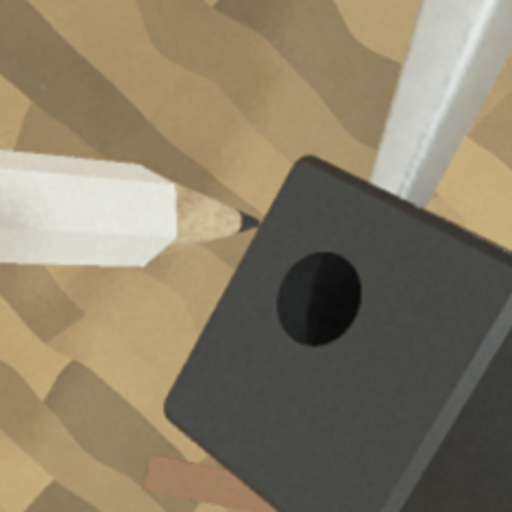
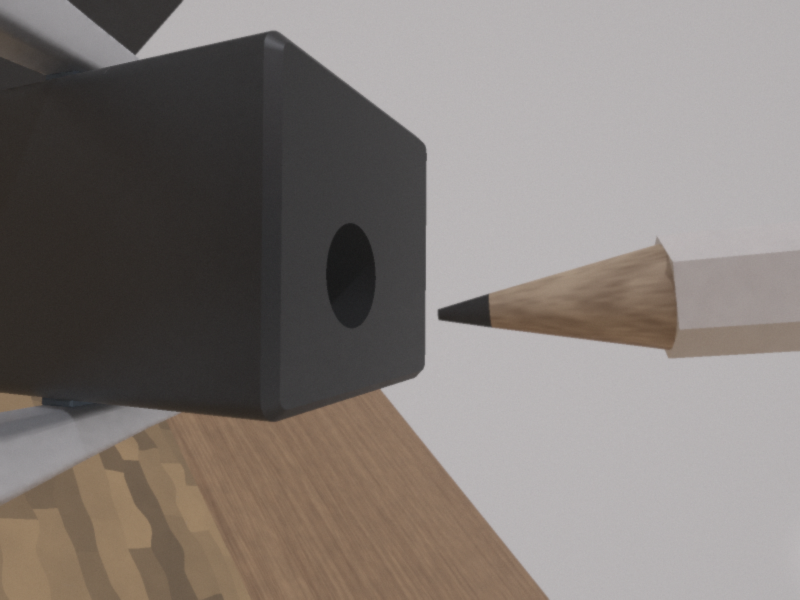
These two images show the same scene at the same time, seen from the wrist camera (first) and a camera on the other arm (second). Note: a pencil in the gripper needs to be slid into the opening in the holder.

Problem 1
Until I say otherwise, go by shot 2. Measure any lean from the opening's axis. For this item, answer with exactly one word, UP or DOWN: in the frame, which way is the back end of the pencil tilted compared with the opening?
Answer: UP
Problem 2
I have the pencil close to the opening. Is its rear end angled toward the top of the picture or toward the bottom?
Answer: Top
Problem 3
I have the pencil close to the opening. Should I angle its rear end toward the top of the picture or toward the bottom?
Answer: Bottom
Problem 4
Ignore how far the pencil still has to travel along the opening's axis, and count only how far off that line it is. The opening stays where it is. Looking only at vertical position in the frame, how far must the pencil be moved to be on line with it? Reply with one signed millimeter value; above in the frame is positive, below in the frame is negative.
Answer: +3.8 mm
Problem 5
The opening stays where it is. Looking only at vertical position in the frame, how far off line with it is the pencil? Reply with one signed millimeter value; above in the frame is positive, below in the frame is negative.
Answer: -3.8 mm
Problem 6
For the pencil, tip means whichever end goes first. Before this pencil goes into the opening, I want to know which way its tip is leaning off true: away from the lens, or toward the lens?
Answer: Toward the lens
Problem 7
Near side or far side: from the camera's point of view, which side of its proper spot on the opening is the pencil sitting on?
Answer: Near side
